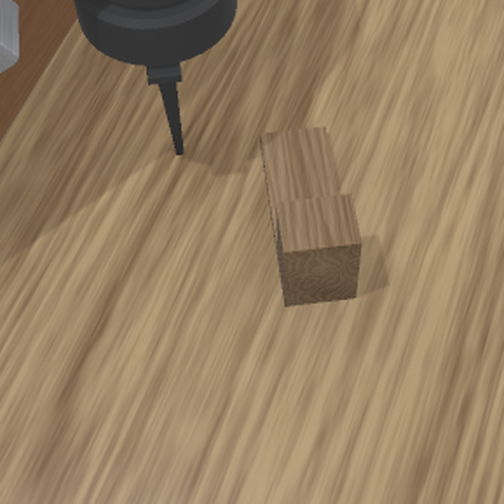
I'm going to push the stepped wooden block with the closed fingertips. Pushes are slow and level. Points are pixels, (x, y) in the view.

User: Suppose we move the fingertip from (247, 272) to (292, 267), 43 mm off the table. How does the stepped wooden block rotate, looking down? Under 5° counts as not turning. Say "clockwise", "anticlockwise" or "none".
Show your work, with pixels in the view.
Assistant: In the view, it goes mostly right.
The center of mass is at (312, 231). Projected to the push's height, it's at (312, 210).
The push's line passes below the center of mass.
Pushing right, below the center of mass, turns it counterclockwise.
Answer: anticlockwise
